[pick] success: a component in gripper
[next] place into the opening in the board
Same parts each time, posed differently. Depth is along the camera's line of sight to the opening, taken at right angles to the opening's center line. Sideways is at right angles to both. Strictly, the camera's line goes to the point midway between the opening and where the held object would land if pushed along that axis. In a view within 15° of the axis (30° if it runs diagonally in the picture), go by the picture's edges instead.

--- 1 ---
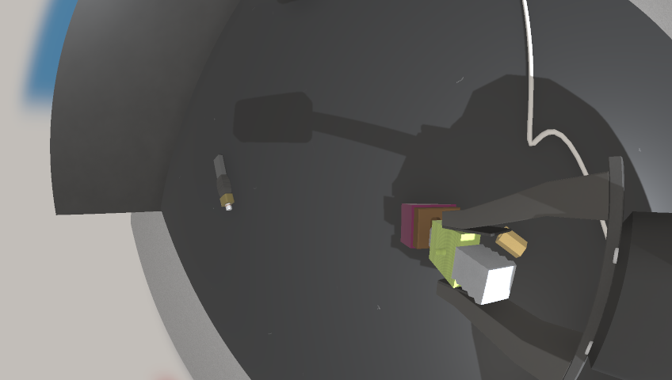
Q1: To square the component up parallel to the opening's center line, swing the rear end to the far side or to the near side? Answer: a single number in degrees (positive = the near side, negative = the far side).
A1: +2

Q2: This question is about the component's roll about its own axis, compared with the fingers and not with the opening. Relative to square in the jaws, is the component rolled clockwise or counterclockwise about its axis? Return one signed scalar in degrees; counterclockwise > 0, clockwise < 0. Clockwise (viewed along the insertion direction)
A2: 0

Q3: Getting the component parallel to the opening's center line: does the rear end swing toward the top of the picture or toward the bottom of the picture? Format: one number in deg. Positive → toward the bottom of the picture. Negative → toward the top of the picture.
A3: -5

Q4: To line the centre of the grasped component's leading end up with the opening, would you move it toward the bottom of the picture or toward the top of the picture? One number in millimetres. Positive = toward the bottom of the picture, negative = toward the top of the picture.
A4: -6

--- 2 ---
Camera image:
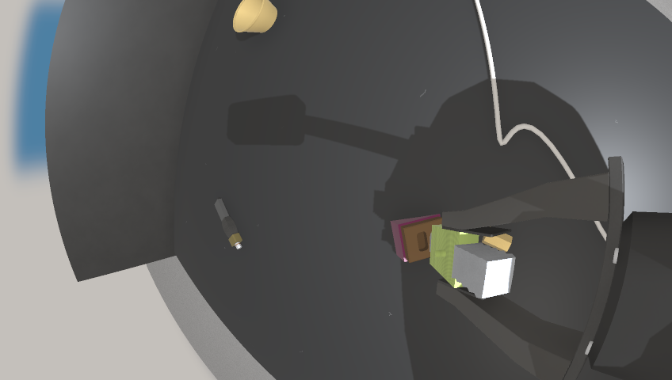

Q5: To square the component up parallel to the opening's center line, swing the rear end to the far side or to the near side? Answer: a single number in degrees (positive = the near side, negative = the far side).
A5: 0

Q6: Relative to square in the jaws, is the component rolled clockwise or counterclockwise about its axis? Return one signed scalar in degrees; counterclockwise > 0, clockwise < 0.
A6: 0

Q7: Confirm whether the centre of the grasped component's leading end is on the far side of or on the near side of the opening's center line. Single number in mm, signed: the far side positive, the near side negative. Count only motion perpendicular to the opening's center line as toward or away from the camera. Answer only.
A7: 0

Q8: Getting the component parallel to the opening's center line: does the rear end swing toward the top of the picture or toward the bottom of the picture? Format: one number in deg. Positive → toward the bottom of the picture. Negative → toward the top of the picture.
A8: 0

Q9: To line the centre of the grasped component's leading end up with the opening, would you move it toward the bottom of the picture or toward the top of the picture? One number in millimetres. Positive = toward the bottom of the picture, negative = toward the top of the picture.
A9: +4

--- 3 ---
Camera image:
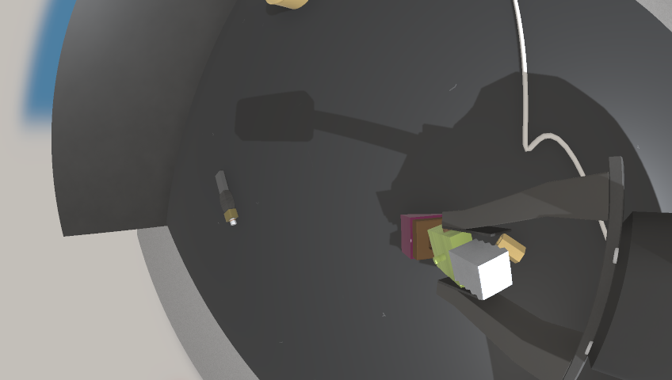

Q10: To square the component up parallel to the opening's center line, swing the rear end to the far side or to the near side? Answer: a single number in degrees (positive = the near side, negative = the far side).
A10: -3

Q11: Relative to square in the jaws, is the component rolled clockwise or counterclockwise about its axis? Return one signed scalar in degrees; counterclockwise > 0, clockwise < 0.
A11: +18

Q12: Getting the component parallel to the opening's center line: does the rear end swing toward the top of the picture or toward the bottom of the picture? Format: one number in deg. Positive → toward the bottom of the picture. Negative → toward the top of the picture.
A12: +1

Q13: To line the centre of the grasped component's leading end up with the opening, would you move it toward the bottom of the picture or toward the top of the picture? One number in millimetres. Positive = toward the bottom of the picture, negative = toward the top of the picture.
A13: -2

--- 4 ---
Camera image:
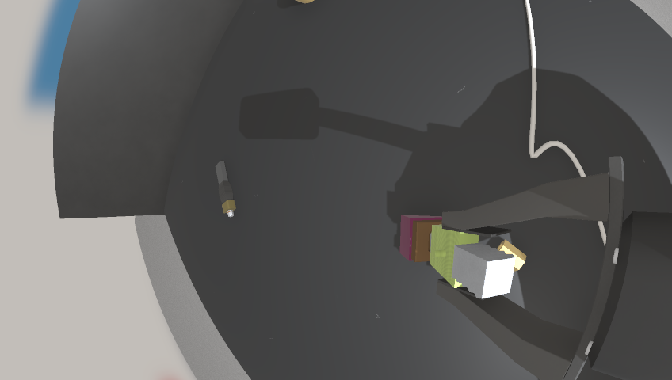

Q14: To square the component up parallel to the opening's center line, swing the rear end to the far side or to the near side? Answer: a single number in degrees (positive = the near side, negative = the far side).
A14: 0

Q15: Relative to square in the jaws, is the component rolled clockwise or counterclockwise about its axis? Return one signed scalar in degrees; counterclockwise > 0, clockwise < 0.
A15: 0

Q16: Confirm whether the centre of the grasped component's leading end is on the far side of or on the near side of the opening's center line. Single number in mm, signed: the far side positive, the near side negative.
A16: 0

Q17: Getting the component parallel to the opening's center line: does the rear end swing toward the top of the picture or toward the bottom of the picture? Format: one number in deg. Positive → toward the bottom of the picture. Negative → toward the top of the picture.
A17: 0

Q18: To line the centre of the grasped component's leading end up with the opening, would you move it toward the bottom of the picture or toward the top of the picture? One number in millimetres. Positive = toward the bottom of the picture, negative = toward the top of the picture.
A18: 0

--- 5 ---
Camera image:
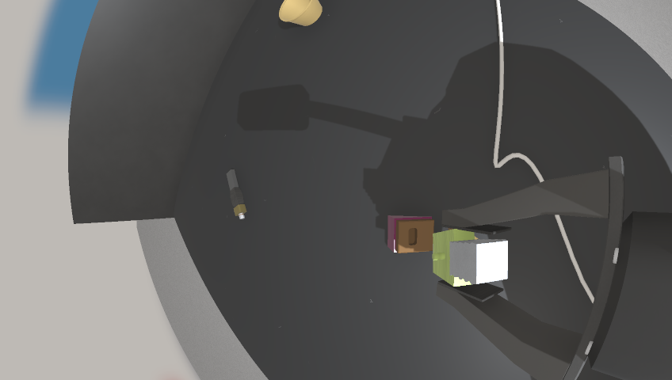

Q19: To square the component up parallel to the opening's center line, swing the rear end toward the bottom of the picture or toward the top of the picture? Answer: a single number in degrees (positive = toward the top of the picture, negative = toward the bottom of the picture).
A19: -11

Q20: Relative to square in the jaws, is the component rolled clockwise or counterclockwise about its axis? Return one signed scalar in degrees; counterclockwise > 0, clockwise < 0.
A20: +1

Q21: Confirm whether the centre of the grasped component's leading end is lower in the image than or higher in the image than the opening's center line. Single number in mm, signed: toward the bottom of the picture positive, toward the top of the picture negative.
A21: +2

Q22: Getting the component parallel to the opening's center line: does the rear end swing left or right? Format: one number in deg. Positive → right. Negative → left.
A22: +5

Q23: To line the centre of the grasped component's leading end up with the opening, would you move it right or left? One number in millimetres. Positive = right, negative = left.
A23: -4

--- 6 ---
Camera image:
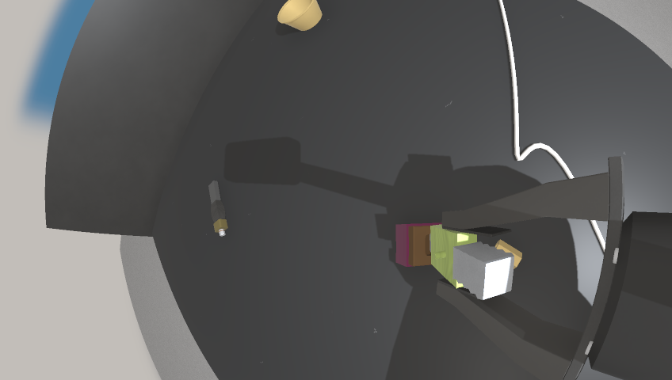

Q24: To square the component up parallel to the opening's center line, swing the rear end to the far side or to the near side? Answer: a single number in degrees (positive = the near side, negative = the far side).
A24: -1

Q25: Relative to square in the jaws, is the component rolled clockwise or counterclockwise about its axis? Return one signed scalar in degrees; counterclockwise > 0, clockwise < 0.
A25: +5

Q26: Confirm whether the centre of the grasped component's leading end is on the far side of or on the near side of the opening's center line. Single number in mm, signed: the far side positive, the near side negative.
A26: +1

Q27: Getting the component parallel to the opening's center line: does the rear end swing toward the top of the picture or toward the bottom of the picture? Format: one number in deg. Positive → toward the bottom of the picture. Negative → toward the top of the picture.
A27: -9

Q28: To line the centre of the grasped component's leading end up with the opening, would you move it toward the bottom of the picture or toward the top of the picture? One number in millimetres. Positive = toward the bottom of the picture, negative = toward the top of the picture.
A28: +3

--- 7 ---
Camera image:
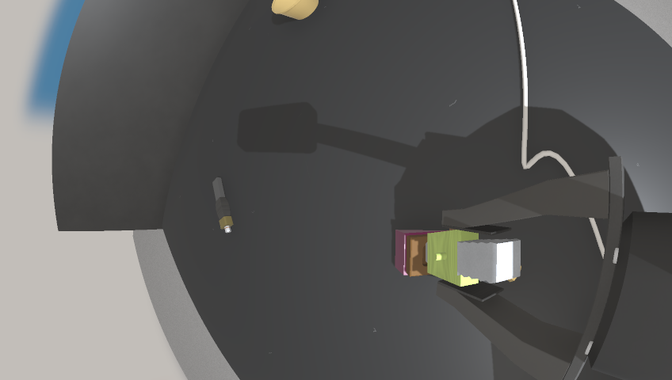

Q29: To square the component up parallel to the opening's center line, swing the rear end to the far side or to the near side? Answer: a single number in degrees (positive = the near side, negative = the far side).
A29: +2

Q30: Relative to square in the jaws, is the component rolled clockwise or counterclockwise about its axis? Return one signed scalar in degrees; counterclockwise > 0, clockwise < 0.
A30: -1

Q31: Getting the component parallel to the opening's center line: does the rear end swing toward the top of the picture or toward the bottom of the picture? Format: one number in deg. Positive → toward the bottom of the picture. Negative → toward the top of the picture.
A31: +9

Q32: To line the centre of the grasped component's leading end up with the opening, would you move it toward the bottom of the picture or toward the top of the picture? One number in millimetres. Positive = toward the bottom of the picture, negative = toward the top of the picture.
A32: +3

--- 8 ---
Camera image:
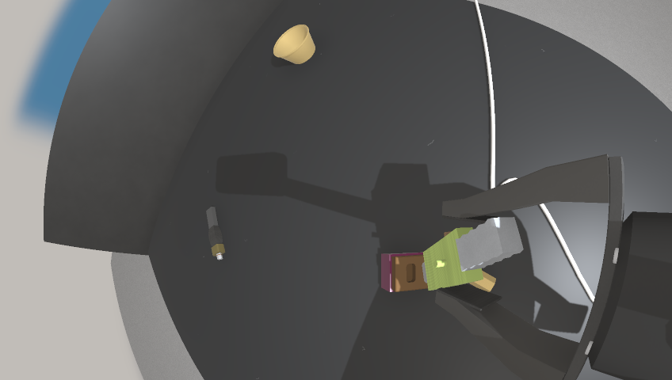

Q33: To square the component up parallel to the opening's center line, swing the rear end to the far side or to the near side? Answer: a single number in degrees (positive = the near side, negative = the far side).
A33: +1

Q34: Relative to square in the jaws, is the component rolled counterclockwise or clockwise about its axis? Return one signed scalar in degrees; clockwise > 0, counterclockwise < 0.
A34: +3

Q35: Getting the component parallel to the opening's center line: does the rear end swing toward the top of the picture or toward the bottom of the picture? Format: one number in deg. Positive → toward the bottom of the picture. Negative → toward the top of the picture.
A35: +17

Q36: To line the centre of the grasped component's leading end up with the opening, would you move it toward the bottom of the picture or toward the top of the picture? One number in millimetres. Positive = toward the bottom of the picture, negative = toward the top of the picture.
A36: +3
